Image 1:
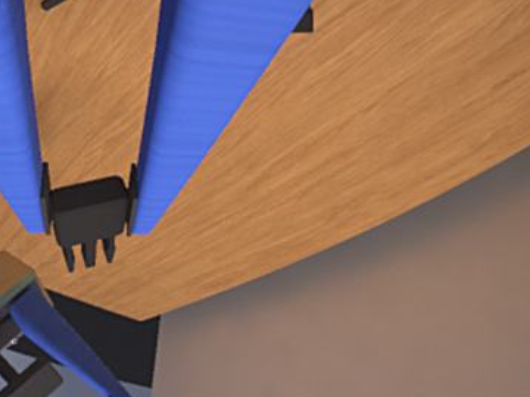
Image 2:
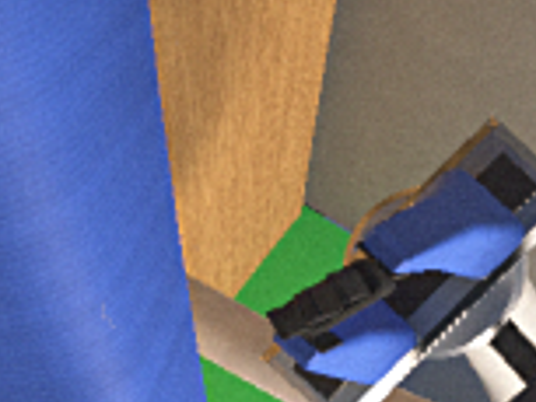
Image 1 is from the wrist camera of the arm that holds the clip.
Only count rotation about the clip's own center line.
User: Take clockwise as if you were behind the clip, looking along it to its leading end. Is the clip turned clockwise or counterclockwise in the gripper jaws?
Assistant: counterclockwise

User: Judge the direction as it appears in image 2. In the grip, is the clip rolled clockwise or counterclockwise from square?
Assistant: clockwise

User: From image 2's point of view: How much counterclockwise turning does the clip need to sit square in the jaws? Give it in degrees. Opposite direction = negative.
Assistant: 16

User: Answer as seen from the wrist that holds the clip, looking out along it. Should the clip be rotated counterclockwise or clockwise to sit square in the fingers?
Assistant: clockwise
